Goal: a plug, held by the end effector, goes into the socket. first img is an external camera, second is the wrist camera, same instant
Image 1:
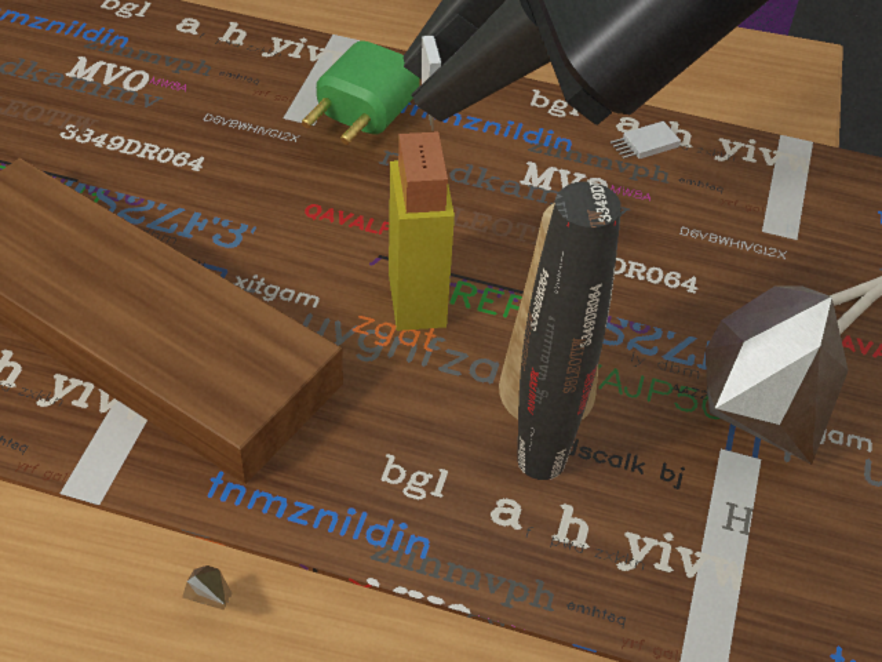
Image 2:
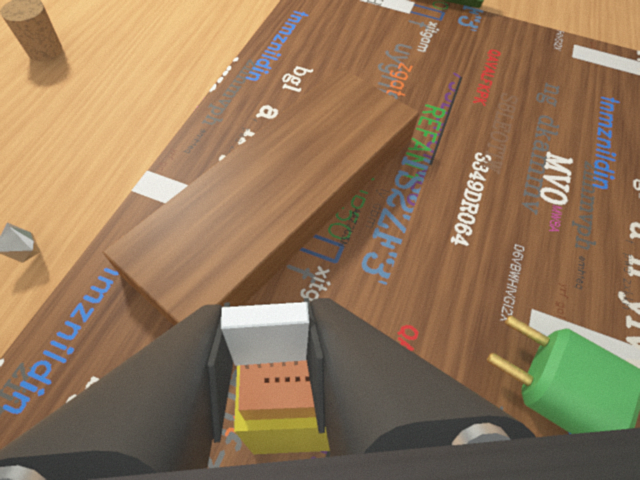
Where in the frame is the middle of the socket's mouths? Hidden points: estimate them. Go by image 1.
(423, 156)
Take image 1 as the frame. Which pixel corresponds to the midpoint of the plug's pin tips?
(430, 119)
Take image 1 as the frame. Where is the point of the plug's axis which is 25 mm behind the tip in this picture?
(431, 56)
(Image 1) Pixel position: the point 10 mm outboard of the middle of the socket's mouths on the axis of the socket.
(424, 133)
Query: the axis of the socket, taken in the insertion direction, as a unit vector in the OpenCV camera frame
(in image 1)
[-0.05, 0.64, 0.77]
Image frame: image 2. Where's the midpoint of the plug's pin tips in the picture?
(271, 365)
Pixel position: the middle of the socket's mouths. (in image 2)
(287, 379)
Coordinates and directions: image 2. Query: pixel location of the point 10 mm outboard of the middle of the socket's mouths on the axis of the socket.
(286, 368)
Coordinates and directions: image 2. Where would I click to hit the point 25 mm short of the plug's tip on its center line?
(266, 320)
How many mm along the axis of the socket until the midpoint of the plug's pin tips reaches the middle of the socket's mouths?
18.1 mm
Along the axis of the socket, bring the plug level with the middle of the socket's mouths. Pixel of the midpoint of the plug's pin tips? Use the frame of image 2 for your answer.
(275, 385)
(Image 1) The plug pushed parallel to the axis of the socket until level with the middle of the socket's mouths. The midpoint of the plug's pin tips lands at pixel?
(428, 162)
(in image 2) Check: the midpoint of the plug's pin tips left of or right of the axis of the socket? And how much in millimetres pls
Left, 2.9 mm
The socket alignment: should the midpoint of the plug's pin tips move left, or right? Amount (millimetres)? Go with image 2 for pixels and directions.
Right, 2.9 mm
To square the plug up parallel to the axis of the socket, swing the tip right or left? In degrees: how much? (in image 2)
Right, 0.7 deg
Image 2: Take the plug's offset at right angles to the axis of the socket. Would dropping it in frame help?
No
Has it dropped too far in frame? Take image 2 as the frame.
Yes
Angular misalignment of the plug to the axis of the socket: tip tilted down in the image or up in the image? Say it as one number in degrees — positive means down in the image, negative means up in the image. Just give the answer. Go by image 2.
1.0
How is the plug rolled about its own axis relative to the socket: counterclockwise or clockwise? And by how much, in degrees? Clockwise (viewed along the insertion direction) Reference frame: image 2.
Counterclockwise, 2.5 deg
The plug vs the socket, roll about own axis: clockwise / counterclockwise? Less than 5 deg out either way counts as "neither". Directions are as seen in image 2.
neither
